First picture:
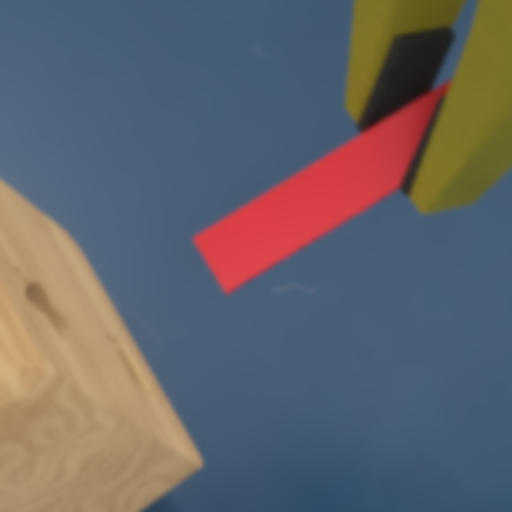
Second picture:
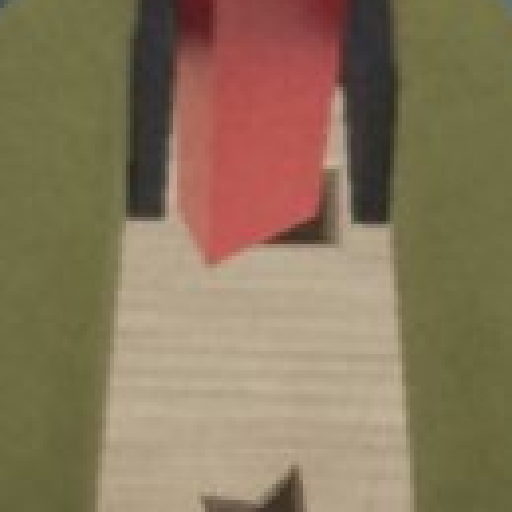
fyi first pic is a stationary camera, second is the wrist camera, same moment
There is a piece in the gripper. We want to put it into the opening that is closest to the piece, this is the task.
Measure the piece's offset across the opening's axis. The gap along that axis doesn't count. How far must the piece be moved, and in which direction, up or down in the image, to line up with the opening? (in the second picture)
4.3 mm up

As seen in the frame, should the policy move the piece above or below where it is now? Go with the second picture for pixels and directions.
Above

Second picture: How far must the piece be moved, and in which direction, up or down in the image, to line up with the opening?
4.3 mm up

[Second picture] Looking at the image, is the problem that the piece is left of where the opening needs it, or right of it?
It's left of it.

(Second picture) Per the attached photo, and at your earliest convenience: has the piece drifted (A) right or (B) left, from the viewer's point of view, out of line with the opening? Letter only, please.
B

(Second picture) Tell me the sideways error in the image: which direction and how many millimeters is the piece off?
Left, 2.9 mm

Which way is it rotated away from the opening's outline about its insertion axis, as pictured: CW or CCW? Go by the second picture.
CCW

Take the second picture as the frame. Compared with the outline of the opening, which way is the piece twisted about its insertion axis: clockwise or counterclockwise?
It's twisted counterclockwise.

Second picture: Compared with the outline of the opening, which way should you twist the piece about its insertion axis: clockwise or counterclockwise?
Twist it clockwise.

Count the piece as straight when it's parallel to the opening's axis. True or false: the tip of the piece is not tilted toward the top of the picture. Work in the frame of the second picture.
True

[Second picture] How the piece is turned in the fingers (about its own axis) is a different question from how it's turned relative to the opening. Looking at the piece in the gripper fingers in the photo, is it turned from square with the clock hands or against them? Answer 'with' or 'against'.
against

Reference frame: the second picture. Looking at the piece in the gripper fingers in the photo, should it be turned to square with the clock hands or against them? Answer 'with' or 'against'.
with

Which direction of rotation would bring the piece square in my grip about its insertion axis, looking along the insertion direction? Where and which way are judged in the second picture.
Clockwise
